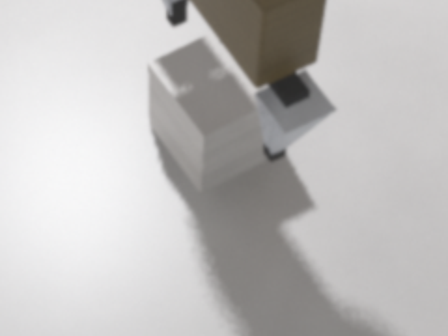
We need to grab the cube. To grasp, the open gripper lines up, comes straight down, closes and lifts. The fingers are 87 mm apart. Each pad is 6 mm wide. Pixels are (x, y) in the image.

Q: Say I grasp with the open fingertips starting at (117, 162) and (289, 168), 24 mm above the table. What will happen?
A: It slips out as the fingers close.
